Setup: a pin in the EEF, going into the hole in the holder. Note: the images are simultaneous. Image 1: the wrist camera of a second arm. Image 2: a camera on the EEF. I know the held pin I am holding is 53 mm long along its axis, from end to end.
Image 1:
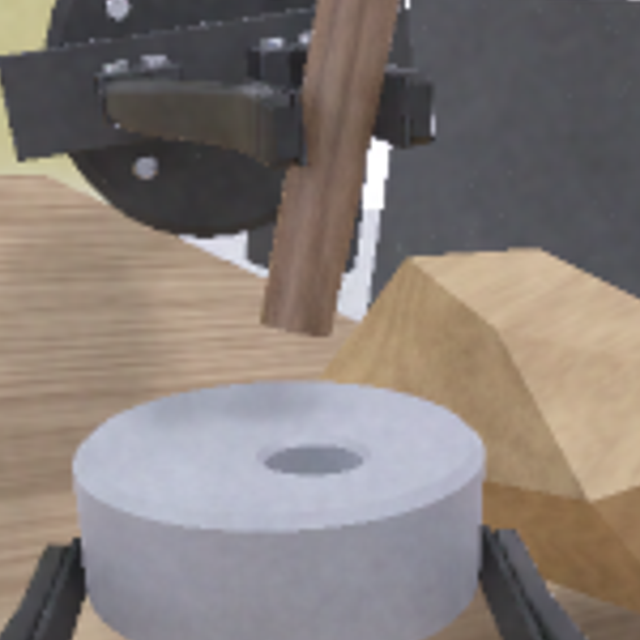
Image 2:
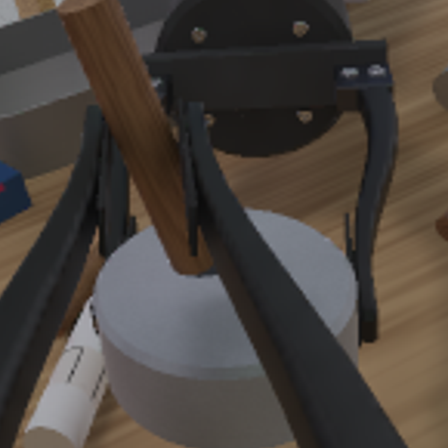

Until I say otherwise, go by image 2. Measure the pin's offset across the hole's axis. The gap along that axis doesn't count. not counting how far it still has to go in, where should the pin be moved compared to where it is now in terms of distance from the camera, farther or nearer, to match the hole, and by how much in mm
farther, 15.7 mm
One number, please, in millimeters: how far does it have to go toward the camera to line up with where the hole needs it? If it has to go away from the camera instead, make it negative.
-15.7 mm
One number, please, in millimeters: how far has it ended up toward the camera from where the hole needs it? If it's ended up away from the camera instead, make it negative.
+15.7 mm
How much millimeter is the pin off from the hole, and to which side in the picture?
1.2 mm to the left
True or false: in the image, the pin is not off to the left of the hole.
False
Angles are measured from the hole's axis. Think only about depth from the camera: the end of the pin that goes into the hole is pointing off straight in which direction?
Away from the camera
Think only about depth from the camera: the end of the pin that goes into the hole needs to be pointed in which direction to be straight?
Toward the camera
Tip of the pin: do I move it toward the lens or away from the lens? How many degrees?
Toward the lens, 2°
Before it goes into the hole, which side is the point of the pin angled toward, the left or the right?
It's angled toward the right.
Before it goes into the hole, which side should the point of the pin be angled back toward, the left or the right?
It should be angled back toward the left.
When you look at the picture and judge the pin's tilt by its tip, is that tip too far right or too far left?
The tip is too far right.
